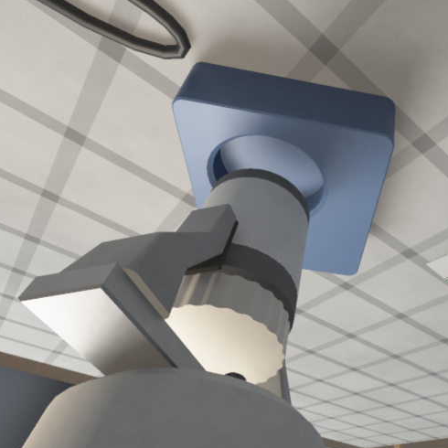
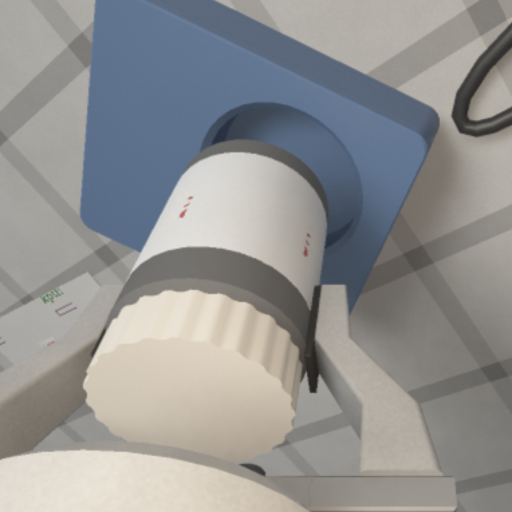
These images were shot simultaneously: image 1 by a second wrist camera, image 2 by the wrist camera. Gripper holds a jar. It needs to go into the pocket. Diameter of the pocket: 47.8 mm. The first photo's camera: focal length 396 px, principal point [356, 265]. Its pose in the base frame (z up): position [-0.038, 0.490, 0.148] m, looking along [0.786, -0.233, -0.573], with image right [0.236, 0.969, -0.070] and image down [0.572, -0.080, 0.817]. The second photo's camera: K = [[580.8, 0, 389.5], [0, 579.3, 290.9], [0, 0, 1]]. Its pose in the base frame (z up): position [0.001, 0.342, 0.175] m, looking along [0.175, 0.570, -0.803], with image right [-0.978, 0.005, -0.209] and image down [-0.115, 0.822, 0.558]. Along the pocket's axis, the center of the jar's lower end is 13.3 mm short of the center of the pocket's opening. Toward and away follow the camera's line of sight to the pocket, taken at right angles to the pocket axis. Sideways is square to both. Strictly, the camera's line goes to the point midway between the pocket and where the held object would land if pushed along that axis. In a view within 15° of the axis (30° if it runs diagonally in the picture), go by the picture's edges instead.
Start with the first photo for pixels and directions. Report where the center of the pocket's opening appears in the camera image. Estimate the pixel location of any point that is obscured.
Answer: [268, 184]
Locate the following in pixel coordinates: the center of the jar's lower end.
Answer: [260, 210]
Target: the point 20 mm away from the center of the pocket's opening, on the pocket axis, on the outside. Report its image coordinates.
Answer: [258, 219]
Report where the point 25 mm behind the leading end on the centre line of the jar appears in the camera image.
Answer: [248, 248]
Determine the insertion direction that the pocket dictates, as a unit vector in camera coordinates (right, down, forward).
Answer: [0.07, -0.82, 0.57]
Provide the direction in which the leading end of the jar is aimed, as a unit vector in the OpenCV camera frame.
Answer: [0.00, -0.66, 0.75]
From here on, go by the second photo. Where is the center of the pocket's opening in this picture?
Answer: [279, 188]
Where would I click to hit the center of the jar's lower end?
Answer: [256, 203]
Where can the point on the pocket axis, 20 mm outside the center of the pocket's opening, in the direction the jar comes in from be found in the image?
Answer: [252, 219]
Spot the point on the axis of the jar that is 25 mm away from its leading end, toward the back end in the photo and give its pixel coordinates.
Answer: [238, 258]
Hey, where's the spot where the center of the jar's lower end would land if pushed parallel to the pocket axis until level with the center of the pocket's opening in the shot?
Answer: [273, 183]
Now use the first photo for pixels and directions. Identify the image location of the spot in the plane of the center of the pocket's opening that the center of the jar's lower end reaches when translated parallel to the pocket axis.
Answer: [267, 188]
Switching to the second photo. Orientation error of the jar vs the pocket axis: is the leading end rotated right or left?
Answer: left
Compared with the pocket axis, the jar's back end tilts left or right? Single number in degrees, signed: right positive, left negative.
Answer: 14
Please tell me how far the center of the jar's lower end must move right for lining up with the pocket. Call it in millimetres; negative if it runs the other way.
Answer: 2.2
